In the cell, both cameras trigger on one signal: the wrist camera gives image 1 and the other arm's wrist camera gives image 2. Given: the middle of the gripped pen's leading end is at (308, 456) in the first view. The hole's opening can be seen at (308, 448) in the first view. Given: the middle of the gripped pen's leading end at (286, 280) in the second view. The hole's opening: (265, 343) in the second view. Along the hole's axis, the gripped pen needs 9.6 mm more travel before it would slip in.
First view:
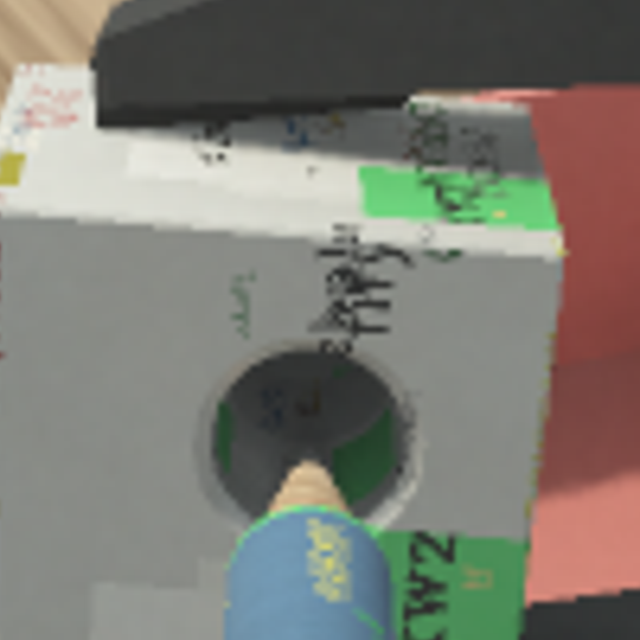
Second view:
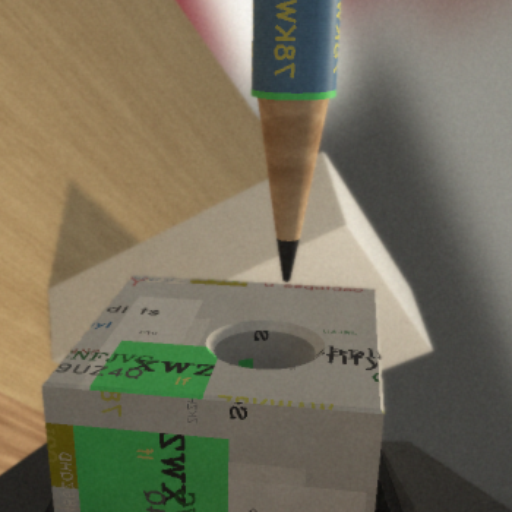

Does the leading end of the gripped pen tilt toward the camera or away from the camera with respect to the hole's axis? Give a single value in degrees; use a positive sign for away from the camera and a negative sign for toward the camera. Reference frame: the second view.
0
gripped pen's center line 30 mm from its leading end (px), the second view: (294, 52)
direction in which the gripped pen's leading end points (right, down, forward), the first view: [0.00, -0.40, 0.92]
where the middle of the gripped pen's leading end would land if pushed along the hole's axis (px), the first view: (308, 413)
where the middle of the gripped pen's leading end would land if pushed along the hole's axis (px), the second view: (284, 343)
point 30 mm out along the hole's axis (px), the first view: (309, 596)
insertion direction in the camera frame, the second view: [0.00, 0.92, 0.39]
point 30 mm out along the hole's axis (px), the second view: (270, 131)
